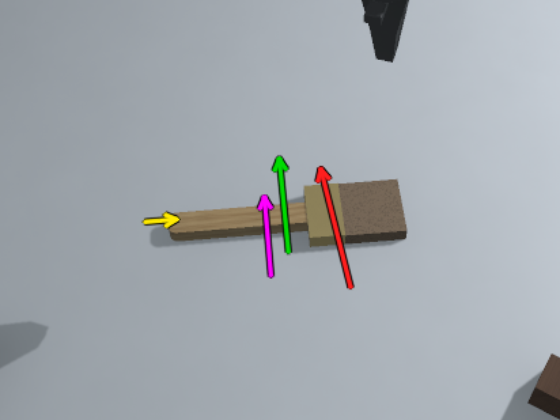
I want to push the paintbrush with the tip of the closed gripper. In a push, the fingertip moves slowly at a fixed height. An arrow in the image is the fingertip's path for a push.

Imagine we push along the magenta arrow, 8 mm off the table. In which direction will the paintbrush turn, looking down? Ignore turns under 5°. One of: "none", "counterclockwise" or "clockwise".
clockwise

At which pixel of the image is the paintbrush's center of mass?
(308, 216)

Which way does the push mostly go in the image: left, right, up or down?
up

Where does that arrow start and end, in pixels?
From (271, 275) to (264, 197)
